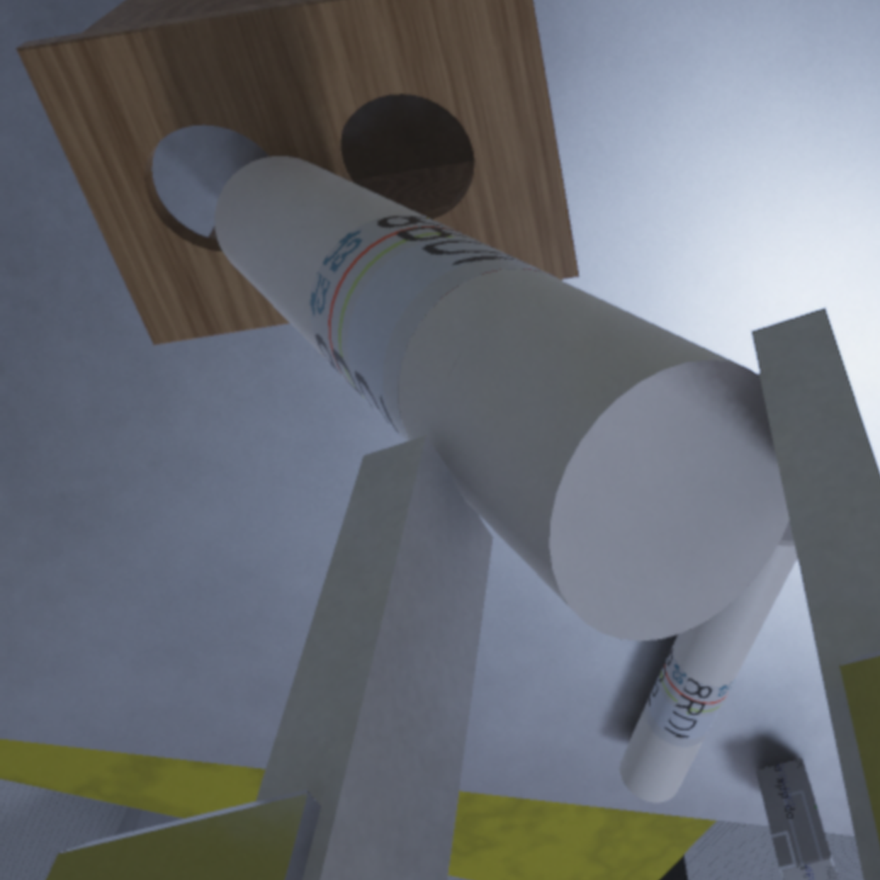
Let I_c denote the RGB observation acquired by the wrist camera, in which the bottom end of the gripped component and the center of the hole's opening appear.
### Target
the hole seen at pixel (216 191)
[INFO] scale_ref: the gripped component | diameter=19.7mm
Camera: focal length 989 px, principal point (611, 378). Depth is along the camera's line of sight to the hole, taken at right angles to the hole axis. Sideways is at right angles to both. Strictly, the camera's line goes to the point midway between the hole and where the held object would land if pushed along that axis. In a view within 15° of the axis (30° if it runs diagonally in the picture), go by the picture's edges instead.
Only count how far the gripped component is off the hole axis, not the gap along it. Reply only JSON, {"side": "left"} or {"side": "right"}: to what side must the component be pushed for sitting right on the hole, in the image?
{"side": "left"}

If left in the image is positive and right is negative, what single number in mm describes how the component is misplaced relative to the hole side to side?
-10 mm

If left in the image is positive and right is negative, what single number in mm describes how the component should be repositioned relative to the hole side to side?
+10 mm

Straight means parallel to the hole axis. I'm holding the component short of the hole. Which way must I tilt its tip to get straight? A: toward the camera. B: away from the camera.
A

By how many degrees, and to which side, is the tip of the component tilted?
14° to the left

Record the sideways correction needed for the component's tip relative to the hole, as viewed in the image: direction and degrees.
Right, 14°
